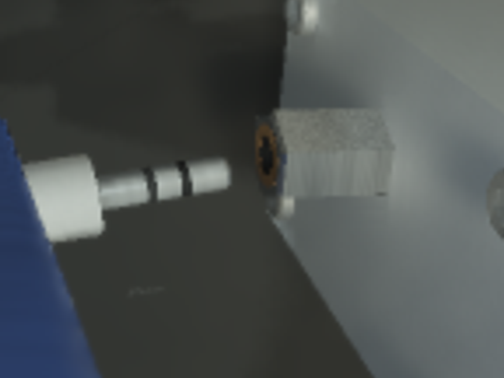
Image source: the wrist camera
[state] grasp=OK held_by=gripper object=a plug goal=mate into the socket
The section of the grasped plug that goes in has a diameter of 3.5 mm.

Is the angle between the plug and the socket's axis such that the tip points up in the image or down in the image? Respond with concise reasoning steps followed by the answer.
Tip at [227, 171]
10 mm back along its center line: [130, 187]
If it were straight, that would be at [129, 174]
The difference has a component of 13.1 px down in the image
At about 9.9 px/mm, that's 13.1 / 9.9 = 1.3 mm
Its back end leans asin(1.3 / 10) = 7° that way, so its tip points up in the image
Answer: up

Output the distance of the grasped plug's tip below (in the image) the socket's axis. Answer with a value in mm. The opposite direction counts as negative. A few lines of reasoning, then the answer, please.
Tip at [227, 171], socket at [266, 155]
Gap along the axis ≈ 5.1 mm
Pushed straight in, it lands at [277, 169]
Its miss has a component of 14.7 px down in the image
Scale that way ≈ 9.72 px/mm
Offset = 14.7 / 9.72 = 1.5 mm
Answer: +1.5

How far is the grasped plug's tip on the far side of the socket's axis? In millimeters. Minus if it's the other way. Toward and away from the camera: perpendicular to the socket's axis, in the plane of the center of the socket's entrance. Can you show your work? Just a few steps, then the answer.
Tip at [227, 171], socket at [266, 155]
Gap along the axis ≈ 5.1 mm
Pushed straight in, it lands at [277, 169]
Its miss has a component of 10.0 px toward the camera
Scale that way ≈ 3.31 px/mm
Offset = 10.0 / 3.31 = 3.0 mm
Answer: -3.0
